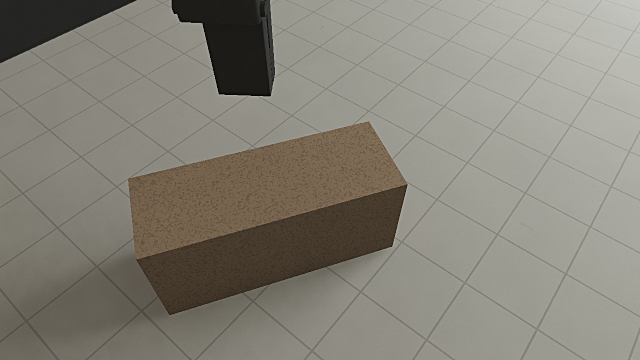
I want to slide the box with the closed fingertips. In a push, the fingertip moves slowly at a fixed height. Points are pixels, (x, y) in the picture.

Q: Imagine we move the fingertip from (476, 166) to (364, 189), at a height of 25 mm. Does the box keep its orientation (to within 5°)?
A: Yes
